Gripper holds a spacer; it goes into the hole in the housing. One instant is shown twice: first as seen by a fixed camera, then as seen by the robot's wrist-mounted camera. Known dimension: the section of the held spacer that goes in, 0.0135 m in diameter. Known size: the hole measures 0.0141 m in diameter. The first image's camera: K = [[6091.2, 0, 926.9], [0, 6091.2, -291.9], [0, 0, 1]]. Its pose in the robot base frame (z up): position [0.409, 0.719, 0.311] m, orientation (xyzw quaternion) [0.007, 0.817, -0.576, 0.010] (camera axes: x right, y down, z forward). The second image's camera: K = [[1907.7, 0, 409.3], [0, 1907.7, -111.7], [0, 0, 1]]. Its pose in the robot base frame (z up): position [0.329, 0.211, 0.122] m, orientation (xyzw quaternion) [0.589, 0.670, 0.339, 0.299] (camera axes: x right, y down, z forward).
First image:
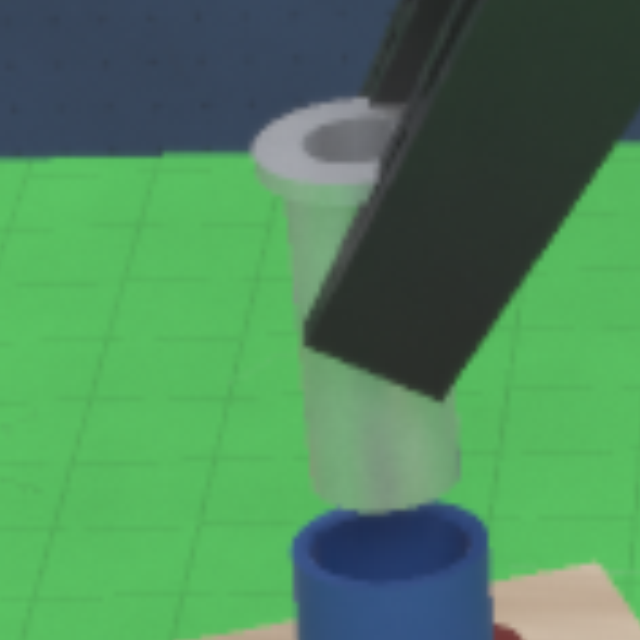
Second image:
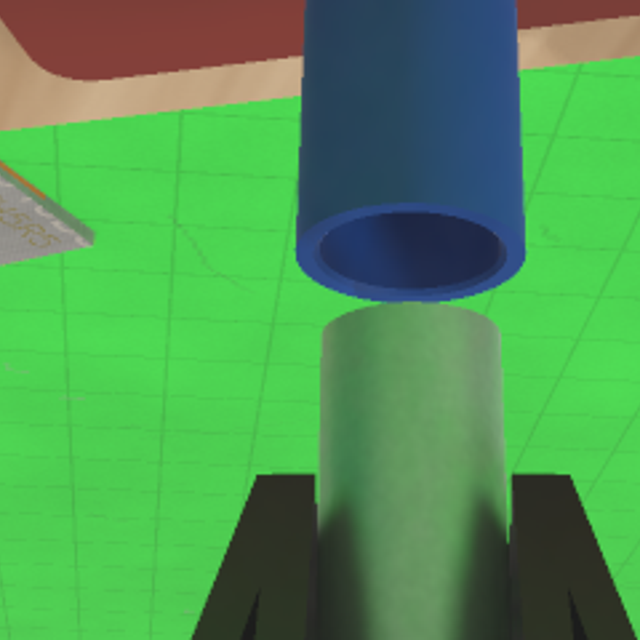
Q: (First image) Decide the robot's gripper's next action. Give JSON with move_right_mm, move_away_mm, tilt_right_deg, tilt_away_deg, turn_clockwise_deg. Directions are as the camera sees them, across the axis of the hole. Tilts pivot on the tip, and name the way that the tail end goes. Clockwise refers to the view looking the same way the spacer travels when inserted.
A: {"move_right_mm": 0.0, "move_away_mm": 0.0, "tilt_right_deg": 1, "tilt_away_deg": 1, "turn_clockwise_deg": 0}
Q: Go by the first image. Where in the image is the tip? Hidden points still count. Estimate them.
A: [386, 476]
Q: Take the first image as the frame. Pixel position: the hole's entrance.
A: [390, 542]
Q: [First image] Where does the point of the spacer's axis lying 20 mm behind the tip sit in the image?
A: [368, 274]
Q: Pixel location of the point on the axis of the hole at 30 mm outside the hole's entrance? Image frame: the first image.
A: [371, 238]
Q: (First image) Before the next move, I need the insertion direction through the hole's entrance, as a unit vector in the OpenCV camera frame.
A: [0.02, 0.94, 0.34]
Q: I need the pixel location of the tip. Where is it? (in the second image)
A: [410, 337]
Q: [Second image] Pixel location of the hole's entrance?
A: [410, 255]
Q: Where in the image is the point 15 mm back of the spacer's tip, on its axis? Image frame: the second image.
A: [412, 540]
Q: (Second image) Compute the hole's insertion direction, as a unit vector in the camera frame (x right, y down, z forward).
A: [0.00, -0.81, 0.59]
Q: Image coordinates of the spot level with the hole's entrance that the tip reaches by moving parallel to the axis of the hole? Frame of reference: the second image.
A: [410, 255]
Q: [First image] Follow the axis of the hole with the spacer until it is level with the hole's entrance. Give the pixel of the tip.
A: [390, 542]
